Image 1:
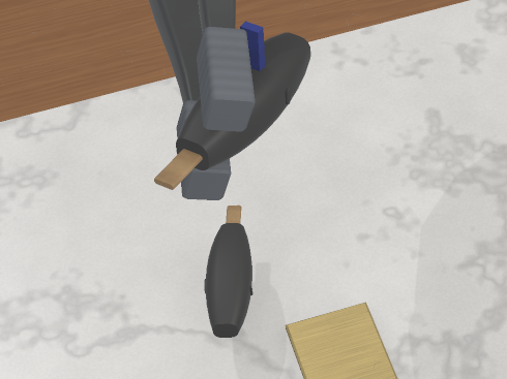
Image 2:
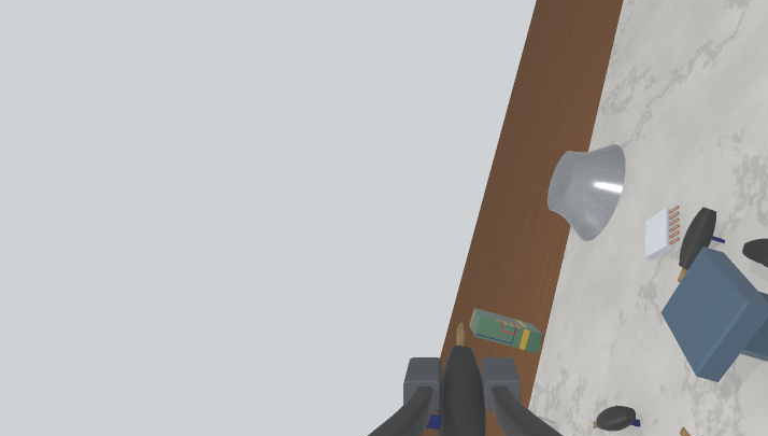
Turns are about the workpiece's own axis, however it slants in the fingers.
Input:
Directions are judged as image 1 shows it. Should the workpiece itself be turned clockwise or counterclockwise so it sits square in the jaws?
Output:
Clockwise
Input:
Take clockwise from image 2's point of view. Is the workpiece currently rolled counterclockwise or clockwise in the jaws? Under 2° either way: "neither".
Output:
Clockwise
